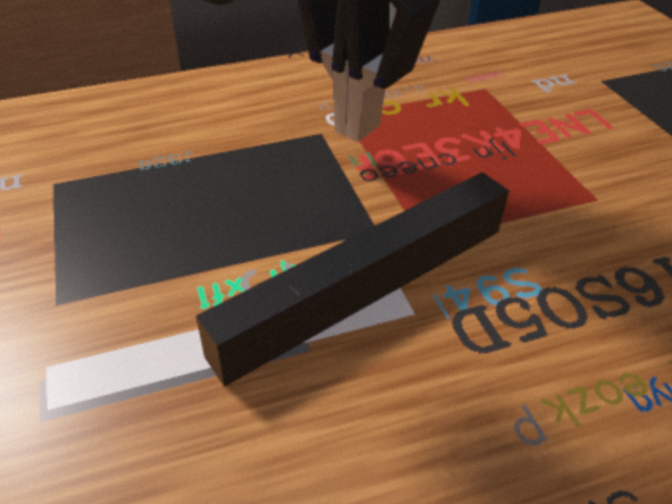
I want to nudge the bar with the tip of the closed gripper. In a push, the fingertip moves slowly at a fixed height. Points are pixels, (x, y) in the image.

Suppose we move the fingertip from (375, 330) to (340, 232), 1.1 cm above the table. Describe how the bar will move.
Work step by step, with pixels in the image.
In the image, it goes mostly up.
The center of mass is at (366, 268).
The push's line passes left of the center of mass.
Pushing up, left of the center of mass, turns it clockwise.
Answer: It slides, and turns clockwise by about 30° (seen from above).
